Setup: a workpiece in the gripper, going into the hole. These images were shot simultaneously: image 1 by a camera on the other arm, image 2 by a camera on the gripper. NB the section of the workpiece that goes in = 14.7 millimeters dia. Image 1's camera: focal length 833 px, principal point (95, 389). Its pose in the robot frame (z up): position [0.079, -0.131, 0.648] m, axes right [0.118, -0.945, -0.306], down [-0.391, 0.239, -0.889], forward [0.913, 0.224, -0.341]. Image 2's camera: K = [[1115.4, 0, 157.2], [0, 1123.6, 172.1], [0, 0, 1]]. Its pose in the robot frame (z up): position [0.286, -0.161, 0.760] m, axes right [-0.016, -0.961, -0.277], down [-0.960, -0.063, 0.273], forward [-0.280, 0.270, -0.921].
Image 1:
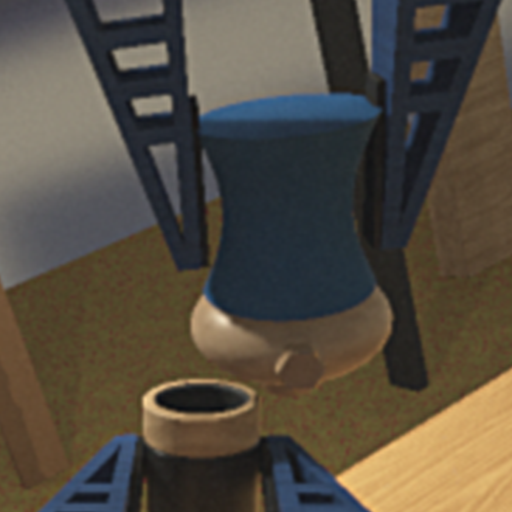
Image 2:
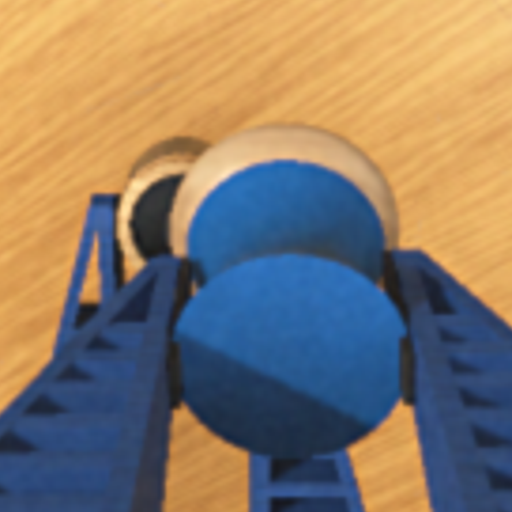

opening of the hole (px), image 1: (201, 397)
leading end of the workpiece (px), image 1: (290, 381)
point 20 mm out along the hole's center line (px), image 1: (199, 293)
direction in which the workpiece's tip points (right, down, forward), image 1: [0.13, 0.86, 0.49]
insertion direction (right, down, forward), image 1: [0.05, 0.94, 0.33]
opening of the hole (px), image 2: (182, 226)
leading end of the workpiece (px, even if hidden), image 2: (282, 196)
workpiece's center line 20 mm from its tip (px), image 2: (285, 252)
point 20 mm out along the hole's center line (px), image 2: (181, 260)
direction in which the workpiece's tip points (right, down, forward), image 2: [0.09, -0.39, 0.92]
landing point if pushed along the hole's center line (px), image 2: (282, 195)
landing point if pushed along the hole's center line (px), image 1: (290, 387)
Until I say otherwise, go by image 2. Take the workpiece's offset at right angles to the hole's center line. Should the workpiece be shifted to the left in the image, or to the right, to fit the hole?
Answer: It should be shifted to the left.
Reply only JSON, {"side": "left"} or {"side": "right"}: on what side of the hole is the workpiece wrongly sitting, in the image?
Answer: {"side": "right"}
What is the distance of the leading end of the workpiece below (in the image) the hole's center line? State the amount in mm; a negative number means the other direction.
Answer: -5.5
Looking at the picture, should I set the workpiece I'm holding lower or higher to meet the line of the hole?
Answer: lower
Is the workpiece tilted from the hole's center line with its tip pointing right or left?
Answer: right
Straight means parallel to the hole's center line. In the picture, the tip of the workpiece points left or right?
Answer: right
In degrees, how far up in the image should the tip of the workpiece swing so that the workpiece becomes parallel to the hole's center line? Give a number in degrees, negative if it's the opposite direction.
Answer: -11
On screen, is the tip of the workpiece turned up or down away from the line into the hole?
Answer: up
